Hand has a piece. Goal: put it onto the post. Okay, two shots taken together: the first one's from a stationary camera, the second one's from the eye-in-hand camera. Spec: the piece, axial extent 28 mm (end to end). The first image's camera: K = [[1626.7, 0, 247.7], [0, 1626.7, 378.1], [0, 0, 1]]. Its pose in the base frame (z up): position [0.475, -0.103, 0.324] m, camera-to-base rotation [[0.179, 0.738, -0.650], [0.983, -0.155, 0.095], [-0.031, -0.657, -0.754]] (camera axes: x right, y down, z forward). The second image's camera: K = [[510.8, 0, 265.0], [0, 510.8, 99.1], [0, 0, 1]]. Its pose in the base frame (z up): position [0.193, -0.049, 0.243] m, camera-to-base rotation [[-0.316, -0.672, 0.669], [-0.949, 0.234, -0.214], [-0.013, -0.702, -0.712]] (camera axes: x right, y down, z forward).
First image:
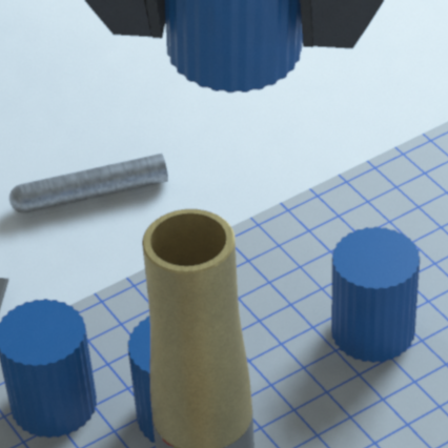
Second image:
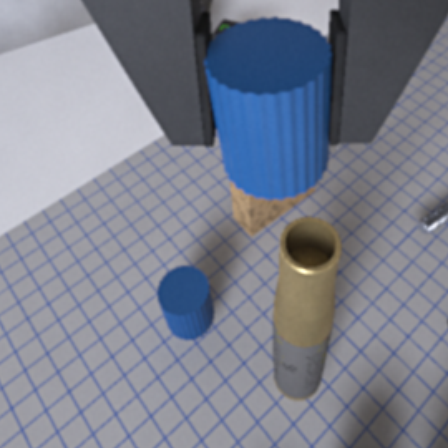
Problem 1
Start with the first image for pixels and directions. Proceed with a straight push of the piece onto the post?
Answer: Not yet. Tilt the piece's top 2 degrees to the left and 3 degrees further from the camera, pivoting on its leading end. Shift the piece 10.2 mm to the left and 1.1 mm nearer to the camera. Then push it straight on.
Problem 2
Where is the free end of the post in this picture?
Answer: [188, 239]
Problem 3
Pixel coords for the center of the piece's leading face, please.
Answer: [234, 46]
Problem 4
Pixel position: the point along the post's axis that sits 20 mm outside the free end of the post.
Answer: [181, 157]
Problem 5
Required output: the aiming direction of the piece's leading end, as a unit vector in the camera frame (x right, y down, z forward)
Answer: [-0.01, 0.61, 0.79]
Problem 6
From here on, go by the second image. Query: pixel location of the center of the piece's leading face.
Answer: [275, 157]
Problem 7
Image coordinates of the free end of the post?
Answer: [310, 243]
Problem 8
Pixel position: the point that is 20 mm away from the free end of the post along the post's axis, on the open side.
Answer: [314, 203]
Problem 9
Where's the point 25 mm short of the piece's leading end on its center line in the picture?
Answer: [268, 66]
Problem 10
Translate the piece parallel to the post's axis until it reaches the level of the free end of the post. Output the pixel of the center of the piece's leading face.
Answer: [275, 253]
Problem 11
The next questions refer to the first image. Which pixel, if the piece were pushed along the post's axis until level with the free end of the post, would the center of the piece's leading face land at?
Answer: [242, 231]
